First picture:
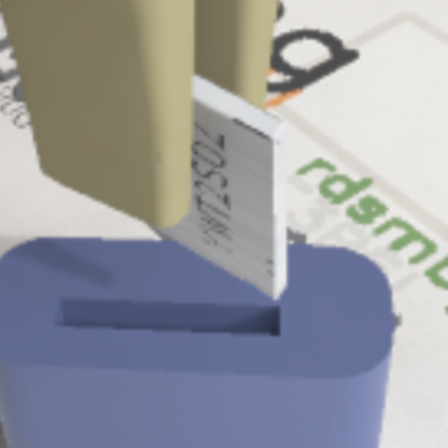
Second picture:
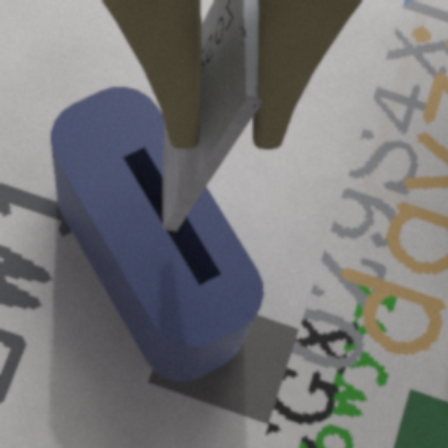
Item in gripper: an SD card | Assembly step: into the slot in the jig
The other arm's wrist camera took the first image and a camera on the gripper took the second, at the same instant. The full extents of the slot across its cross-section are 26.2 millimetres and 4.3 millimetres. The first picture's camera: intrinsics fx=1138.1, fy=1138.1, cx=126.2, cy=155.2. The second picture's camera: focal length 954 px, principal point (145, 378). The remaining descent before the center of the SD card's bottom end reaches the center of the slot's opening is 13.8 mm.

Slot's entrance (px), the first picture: (167, 316)
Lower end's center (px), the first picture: (186, 236)
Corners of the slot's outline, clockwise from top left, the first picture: (59, 297), (280, 306), (280, 335), (53, 326)
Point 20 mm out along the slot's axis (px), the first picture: (157, 194)
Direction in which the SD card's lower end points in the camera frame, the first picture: [0.12, 0.51, 0.85]
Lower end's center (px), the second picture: (169, 162)
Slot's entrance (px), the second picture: (171, 214)
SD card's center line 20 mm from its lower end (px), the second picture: (217, 80)
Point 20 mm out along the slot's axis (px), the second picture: (181, 159)
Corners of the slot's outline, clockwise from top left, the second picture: (122, 157), (144, 146), (221, 274), (199, 285)
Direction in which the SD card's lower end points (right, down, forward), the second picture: [-0.30, 0.35, 0.89]
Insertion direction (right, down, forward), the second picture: [-0.04, 0.24, 0.97]
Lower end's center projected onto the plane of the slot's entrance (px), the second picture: (164, 200)
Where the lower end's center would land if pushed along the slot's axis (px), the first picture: (191, 318)
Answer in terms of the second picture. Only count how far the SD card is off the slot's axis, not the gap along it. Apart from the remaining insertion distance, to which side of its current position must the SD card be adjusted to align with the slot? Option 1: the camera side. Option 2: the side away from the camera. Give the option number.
1
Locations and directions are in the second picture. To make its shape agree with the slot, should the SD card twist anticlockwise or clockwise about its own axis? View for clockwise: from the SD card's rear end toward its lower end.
Anticlockwise
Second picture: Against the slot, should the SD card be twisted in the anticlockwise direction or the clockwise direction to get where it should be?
anticlockwise
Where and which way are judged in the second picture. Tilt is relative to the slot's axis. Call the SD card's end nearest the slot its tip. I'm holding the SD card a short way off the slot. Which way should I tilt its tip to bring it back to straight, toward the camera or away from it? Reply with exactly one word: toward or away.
away
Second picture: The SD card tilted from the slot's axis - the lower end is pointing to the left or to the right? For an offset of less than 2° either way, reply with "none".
Left
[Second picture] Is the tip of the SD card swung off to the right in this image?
No.
